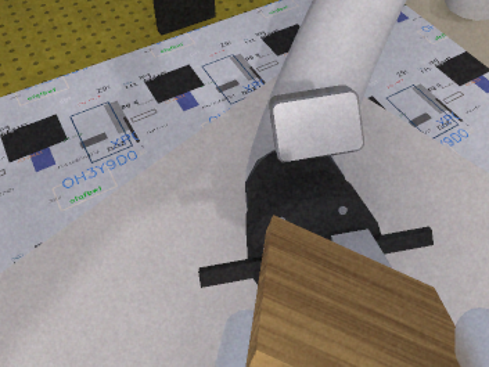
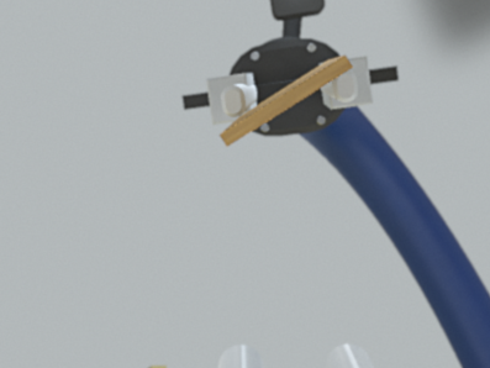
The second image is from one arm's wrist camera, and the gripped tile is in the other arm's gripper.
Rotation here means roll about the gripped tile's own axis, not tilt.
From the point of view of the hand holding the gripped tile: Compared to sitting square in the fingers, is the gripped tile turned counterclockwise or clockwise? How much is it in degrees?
24.8° clockwise
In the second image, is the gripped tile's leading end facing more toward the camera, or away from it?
Toward
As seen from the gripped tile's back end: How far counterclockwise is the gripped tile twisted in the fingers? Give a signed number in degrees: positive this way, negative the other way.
-24.8
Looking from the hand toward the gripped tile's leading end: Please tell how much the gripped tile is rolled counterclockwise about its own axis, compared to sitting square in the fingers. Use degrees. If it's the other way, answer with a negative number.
-24.8
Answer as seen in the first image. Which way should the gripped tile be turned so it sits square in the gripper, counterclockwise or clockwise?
Counterclockwise
